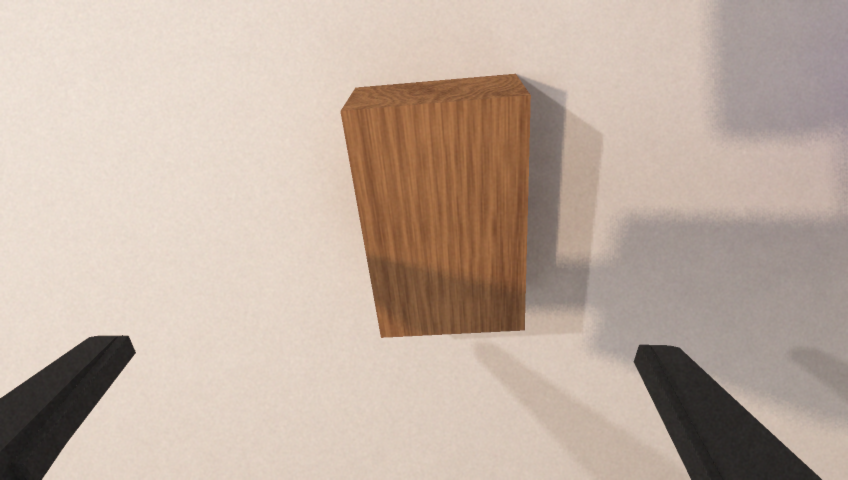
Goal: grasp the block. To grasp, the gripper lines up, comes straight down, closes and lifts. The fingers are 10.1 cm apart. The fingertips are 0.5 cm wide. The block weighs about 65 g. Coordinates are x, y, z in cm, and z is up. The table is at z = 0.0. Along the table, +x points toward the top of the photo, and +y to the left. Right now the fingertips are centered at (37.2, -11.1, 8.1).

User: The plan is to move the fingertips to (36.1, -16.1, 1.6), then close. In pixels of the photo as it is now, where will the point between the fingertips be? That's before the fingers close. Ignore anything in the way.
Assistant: (554, 236)

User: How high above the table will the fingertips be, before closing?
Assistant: 1.6 cm

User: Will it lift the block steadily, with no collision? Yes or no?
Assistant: No

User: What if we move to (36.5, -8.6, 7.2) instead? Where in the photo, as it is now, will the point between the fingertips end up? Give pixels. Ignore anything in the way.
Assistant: (279, 339)

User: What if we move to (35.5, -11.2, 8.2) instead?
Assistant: (390, 408)

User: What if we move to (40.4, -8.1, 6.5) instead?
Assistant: (235, 164)
